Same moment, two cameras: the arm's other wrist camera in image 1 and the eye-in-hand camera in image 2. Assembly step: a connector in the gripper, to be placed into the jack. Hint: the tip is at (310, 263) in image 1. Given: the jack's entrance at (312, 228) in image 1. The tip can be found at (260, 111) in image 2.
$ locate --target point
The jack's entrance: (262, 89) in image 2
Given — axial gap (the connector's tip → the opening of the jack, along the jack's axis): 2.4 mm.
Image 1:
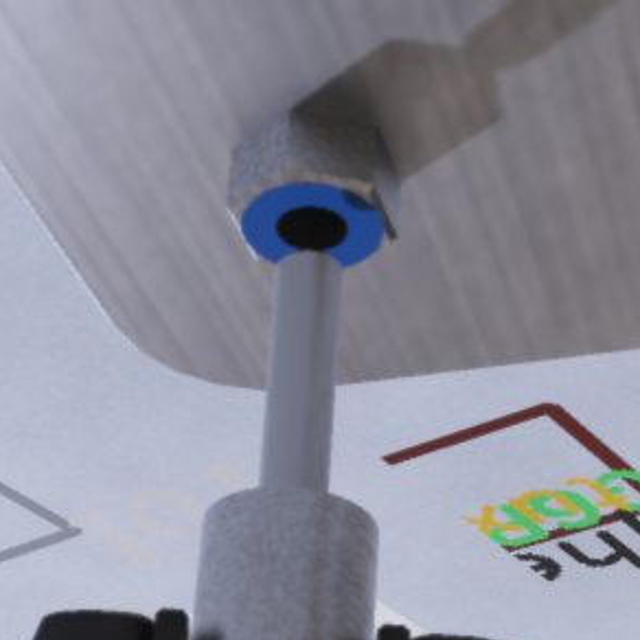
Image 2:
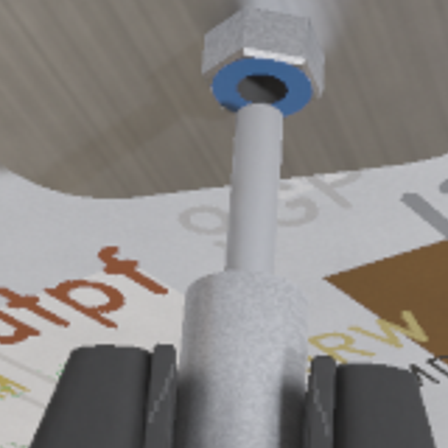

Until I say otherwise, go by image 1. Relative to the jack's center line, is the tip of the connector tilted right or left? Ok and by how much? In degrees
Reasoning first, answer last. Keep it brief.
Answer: Tip at (310, 263)
20 mm back along its center line: (288, 561)
If it were straight, that would be at (289, 561)
The difference has a component of 1.0 px left
At about 18.05 px/mm, that's 1.0 / 18.05 = 0.1 mm
Its tail end leans asin(0.1 / 20) = 0° that way
Answer: 0°
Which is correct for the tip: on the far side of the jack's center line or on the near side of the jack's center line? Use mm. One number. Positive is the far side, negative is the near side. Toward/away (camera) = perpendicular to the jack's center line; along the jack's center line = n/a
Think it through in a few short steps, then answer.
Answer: Image 1: tip at (310, 263), jack at (312, 228)
Image 2: tip at (260, 111), jack at (262, 89)
Let g be the gap along the axis, d the offset away from image 1's camera, and s the offset to the right in image 1
s ≈ 0.0 mm
In image 1 it looks 2.0 mm out along the axis: 0.8 g + 0.6 d = 2.0
In image 2 it looks 1.9 mm out along the axis: 0.81 g - 0.59 d = 1.9
Solving: g = 2.4 mm, d = 0.1 mm
Answer: 0.1
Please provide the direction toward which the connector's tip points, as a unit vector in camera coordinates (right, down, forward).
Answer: [0.07, -0.91, 0.41]
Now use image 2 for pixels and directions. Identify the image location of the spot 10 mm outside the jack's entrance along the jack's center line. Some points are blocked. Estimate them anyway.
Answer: (254, 189)
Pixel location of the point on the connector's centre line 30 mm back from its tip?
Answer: (237, 441)
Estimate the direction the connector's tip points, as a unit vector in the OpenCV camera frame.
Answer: [0.07, -0.91, 0.41]
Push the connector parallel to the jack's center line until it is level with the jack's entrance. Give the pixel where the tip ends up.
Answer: (261, 88)
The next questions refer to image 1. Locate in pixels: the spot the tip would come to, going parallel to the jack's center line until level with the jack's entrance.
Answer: (312, 229)
